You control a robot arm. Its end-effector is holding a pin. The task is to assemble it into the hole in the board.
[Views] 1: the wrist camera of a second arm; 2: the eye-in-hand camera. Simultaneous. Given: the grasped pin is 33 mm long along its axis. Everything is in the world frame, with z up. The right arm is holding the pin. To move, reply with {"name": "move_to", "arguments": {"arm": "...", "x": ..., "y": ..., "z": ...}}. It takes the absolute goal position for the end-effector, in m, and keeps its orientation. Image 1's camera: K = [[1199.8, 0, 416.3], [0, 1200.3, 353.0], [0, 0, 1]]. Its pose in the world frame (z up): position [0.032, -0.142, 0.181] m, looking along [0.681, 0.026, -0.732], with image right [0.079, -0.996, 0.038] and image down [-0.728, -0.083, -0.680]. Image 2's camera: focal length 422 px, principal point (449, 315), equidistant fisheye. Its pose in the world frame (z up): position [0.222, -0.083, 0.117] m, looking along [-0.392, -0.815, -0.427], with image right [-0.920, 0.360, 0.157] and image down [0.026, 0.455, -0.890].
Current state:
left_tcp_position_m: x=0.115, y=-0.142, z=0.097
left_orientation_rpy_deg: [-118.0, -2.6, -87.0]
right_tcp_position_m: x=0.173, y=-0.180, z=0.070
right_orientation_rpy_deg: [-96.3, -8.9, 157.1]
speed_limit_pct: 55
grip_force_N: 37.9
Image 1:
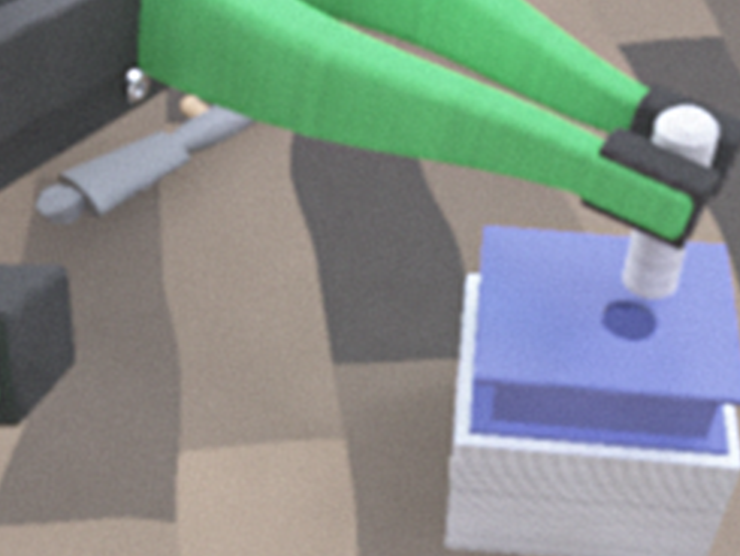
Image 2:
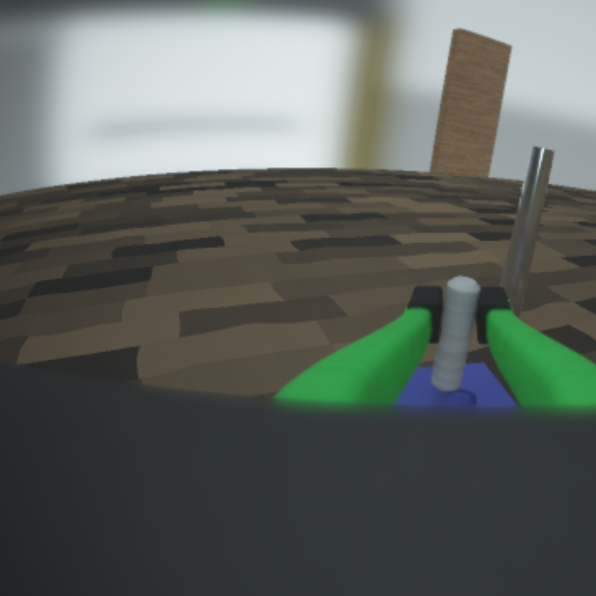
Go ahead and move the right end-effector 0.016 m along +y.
{"name": "move_to", "arguments": {"arm": "right", "x": 0.173, "y": -0.164, "z": 0.070}}
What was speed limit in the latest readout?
55%
